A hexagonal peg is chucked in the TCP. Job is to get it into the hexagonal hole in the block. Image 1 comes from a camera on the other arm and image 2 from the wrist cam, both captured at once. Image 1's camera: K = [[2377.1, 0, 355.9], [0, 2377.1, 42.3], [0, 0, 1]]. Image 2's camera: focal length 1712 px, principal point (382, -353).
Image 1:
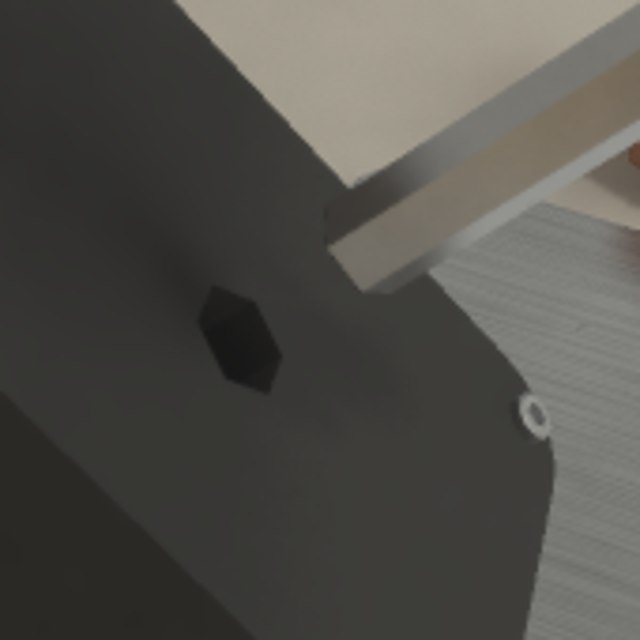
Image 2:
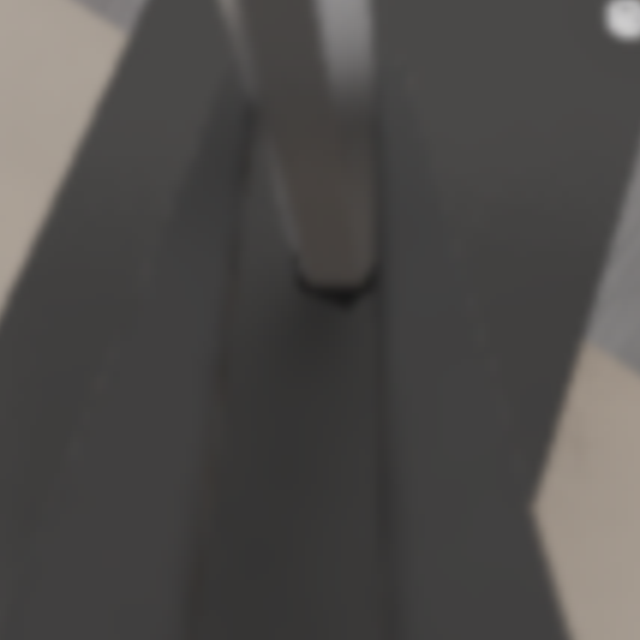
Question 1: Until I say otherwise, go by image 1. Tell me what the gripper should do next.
Tilt the hexagonal peg's rear end 3.4° to the near side, pivoting on its tip. Turn it 18.9° clockwise, as seen from its rear end. Move the hexagonal peg 1.5 mm toward the bottom of the picture and 0.7 mm to the far side. Then push it straight in.
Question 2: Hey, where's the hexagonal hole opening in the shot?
(240, 339)
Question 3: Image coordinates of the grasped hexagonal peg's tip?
(353, 252)
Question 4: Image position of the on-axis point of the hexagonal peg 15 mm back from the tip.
(492, 164)
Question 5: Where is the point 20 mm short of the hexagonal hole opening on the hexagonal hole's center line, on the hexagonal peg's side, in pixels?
(412, 238)
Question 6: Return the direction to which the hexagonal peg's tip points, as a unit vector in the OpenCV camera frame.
[-0.75, 0.51, 0.42]
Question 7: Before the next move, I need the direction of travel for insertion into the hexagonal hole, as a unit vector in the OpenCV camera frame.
[-0.74, 0.48, 0.47]
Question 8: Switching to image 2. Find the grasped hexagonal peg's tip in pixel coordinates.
(336, 240)
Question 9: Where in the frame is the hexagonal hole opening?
(339, 255)
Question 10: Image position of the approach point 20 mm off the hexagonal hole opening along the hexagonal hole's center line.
(343, 210)
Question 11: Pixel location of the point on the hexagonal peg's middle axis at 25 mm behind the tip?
(324, 167)
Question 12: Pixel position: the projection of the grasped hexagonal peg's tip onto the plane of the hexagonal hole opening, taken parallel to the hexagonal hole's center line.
(334, 271)
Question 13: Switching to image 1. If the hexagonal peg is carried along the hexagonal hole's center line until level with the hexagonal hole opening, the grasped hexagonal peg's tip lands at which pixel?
(227, 326)
